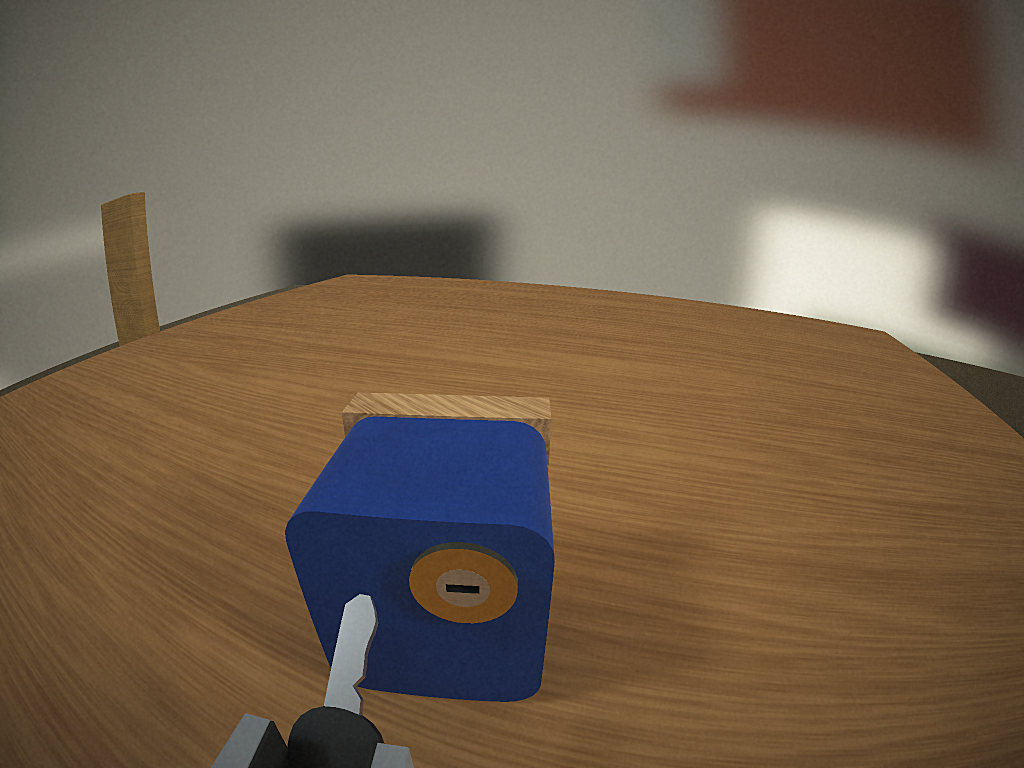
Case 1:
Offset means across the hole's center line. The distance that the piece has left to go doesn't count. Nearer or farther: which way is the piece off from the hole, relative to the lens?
Nearer

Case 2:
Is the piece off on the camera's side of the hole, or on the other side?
the camera's side

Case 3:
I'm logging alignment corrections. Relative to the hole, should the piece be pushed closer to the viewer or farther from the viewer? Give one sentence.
It should be pushed farther from the viewer.

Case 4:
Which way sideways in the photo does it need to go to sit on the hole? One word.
right

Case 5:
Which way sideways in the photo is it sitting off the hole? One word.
left

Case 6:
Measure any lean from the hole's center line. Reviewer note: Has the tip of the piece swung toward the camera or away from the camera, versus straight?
The tip has swung 27° toward the camera.
